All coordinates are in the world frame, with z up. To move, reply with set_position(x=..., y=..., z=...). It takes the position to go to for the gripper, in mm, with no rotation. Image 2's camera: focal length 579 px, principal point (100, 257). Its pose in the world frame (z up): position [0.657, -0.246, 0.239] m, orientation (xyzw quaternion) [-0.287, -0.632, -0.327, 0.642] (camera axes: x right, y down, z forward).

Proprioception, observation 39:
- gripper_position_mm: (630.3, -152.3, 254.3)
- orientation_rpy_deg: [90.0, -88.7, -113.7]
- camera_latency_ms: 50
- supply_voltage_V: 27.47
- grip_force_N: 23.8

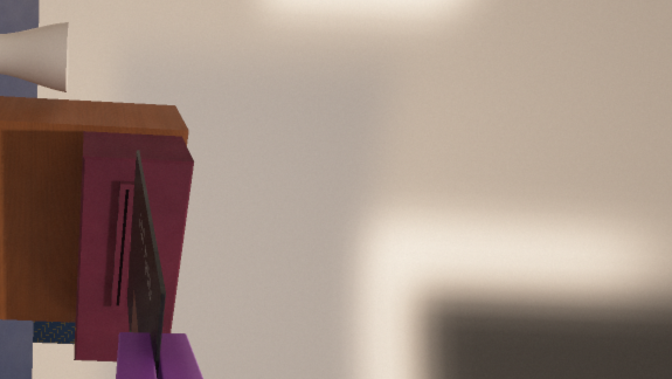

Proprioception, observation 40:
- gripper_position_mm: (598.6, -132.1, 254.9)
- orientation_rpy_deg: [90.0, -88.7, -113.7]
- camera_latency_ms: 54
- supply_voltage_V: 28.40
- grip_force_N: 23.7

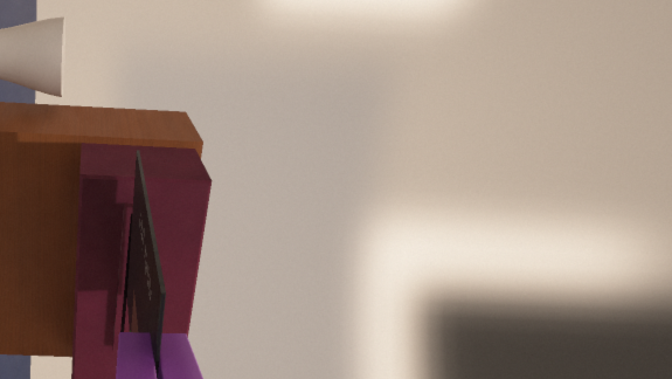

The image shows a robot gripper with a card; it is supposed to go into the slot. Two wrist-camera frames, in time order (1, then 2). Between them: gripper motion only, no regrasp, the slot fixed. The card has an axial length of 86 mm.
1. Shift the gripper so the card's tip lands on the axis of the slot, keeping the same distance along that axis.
set_position(x=607.7, y=-111.3, z=254.7)
